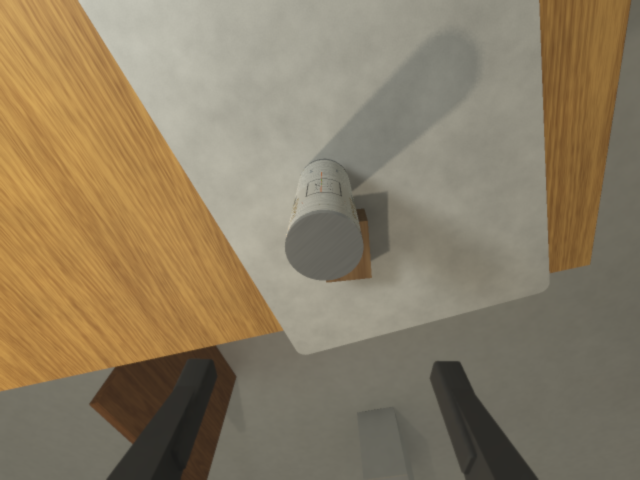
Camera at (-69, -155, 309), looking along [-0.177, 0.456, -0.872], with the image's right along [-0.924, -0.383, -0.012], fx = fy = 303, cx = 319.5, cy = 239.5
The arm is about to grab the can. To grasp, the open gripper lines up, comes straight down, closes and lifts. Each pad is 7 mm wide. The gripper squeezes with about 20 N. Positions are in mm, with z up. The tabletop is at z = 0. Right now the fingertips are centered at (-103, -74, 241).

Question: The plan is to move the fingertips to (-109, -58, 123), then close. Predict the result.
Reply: It's held firmly, and lifts cleanly.

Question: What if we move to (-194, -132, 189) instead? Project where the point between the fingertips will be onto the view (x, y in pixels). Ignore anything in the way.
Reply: (557, 245)

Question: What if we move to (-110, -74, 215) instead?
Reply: (339, 320)
